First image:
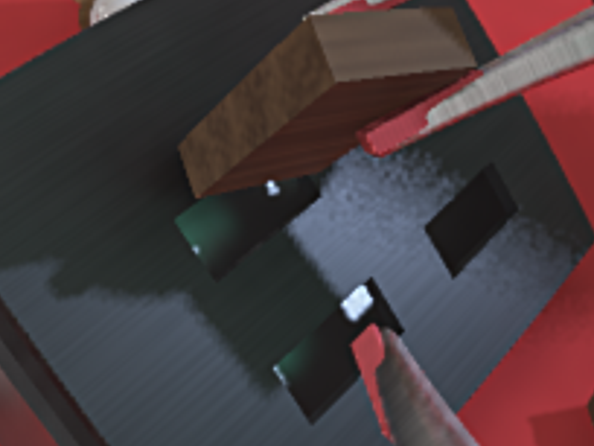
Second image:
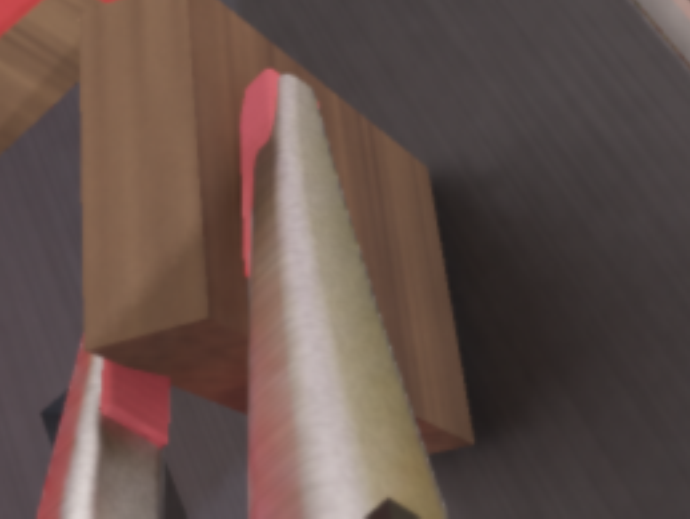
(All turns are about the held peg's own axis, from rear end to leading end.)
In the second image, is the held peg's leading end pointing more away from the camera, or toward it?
Away
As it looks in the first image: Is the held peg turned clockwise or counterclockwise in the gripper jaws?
Clockwise
